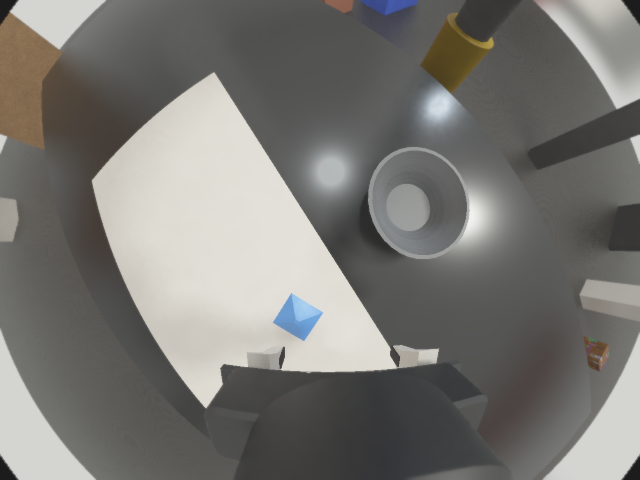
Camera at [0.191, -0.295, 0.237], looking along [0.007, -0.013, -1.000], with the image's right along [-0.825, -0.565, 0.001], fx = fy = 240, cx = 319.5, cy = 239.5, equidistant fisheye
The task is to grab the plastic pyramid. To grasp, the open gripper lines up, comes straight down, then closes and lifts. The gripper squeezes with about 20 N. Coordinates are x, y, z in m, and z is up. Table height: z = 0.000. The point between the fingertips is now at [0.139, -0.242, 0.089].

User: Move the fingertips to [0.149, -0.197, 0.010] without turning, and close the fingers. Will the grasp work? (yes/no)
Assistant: no

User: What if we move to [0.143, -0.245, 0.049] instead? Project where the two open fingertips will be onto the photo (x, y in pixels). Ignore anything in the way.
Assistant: [289, 325] and [375, 325]

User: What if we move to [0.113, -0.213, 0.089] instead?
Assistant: [295, 397] and [392, 394]

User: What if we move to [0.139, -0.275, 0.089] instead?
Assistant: [312, 314] and [418, 311]

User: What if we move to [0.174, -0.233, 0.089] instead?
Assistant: [235, 331] and [341, 336]

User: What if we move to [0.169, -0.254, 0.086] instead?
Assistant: [259, 311] and [366, 313]

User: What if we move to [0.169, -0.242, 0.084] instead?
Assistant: [249, 323] and [354, 327]

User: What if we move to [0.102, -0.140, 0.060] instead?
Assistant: [267, 429] and [342, 431]

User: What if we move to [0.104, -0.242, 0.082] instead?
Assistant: [328, 371] and [421, 365]
